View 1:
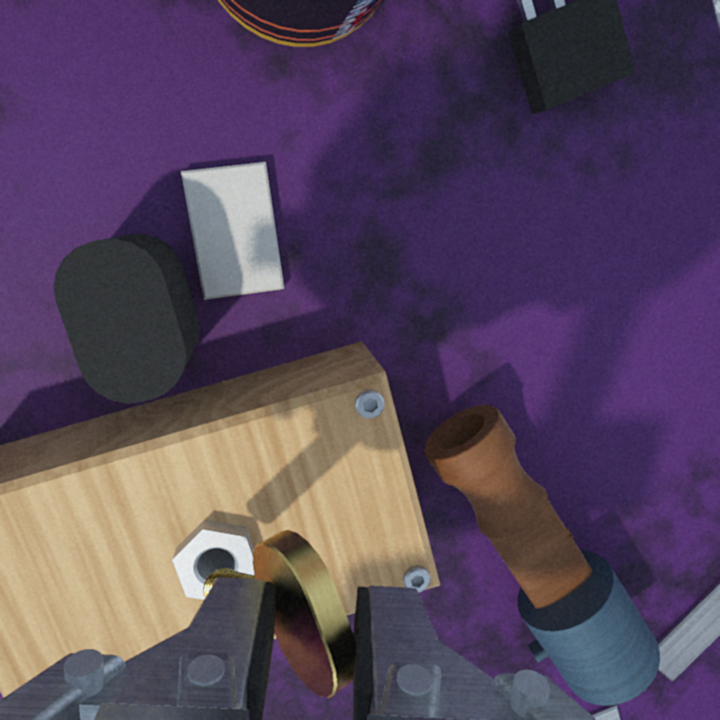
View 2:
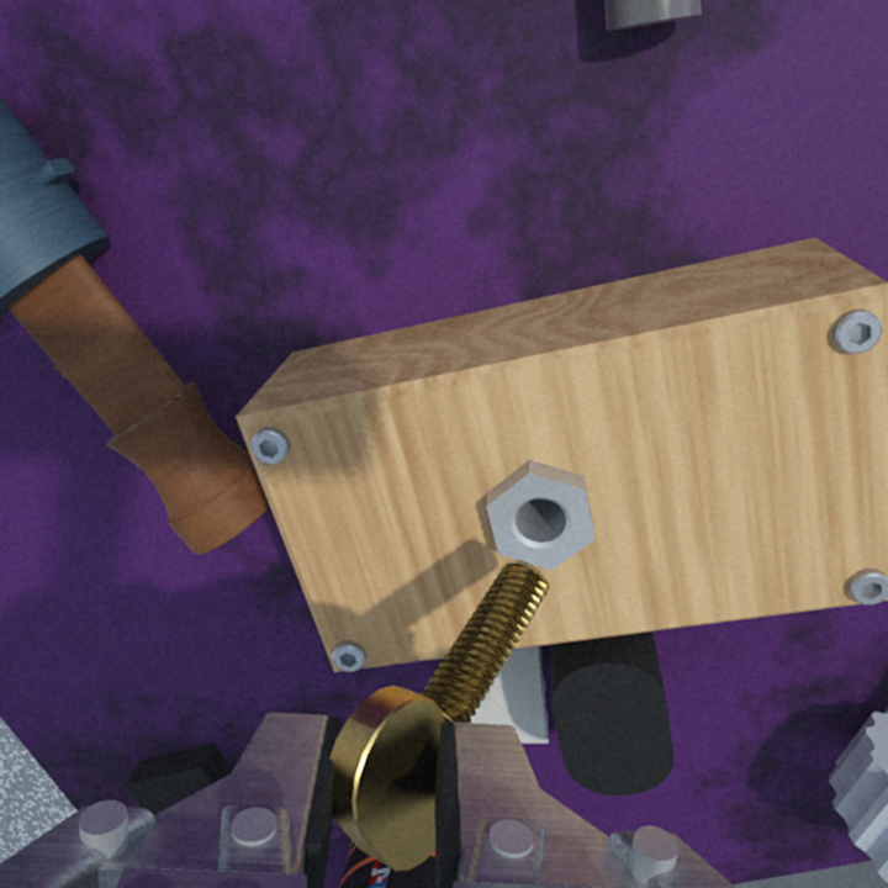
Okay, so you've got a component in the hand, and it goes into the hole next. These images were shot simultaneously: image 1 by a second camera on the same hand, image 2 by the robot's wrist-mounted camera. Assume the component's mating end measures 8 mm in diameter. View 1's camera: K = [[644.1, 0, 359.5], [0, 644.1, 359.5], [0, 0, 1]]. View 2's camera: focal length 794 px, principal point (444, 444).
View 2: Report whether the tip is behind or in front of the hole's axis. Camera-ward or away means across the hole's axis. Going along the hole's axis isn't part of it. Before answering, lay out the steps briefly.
View 2: tip at (527, 576), hole at (540, 523)
View 1: tip at (220, 588), hole at (216, 567)
Let g be the gap along the axis, d the offset away from view 2's camera, and s the offset to the right in view 2
s ≈ -2.0 mm
In view 2 it looks 8.1 mm out along the axis: 0.51 g + 0.86 d + 0.01 s = 8.1
In view 1 it looks 4.0 mm out along the axis: 0.51 g - 0.84 d + 0.17 s = 4.0
Solving: g = 12.2 mm, d = 2.2 mm
So: Behind
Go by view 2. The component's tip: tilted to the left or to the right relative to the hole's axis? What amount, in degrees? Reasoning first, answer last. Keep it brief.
Tip at (527, 576)
30 mm back along its center line: (422, 744)
If it were straight, that would be at (523, 719)
The difference has a component of 105.6 px to the left
At about 7.92 px/mm, that's 105.6 / 7.92 = 13.3 mm
Its back end leans asin(13.3 / 30) = 26° that way, so its tip points to the right
So: 26° right
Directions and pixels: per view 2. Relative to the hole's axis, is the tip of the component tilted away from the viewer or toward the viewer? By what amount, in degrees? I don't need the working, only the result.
23° toward
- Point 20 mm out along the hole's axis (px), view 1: (208, 622)
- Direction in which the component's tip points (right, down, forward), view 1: [-0.55, 0.18, 0.82]
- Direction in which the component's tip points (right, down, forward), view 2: [0.52, -0.65, 0.55]
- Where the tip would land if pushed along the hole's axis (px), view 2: (528, 534)
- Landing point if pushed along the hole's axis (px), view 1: (224, 557)
